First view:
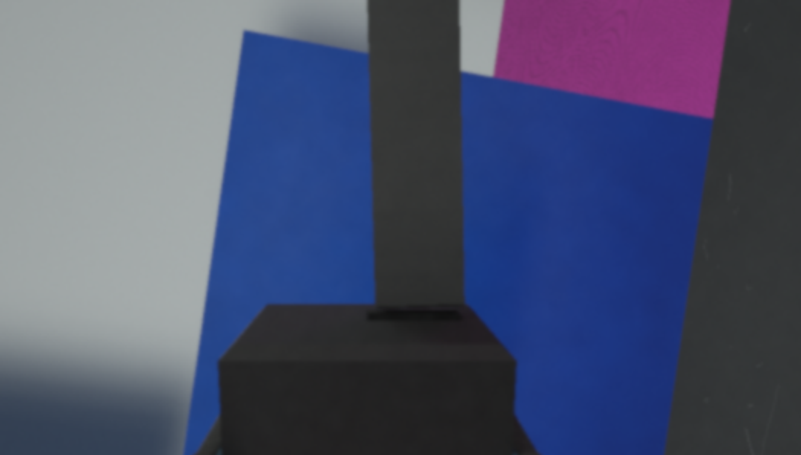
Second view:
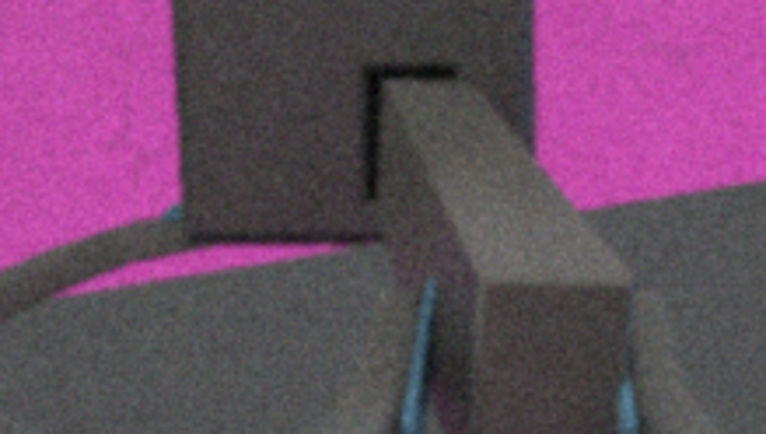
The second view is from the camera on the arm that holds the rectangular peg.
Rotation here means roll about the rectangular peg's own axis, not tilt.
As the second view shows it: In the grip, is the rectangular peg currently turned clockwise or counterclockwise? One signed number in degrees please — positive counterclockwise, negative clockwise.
-3
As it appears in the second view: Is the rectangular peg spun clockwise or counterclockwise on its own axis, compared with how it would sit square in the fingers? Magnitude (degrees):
3° clockwise
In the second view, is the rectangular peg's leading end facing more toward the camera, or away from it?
Away
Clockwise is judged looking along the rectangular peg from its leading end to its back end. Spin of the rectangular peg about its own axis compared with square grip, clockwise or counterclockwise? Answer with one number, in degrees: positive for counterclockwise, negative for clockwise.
3
